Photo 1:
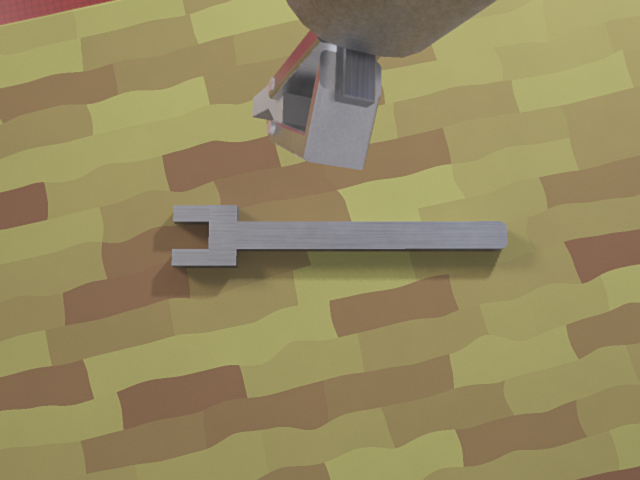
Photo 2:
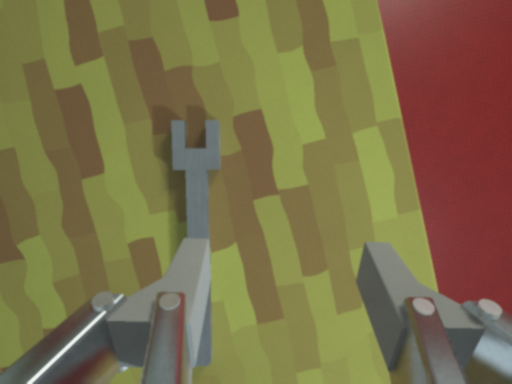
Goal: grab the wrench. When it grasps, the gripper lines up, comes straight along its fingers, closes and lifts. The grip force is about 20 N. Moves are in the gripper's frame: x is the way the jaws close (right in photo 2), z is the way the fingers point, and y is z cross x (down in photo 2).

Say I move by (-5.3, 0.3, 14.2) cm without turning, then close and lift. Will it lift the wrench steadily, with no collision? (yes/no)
yes

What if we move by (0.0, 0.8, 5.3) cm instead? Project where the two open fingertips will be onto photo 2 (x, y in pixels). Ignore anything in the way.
(225, 197) and (326, 199)

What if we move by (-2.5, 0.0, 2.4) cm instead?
(153, 215) and (277, 217)

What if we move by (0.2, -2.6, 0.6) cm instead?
(214, 178) and (376, 181)
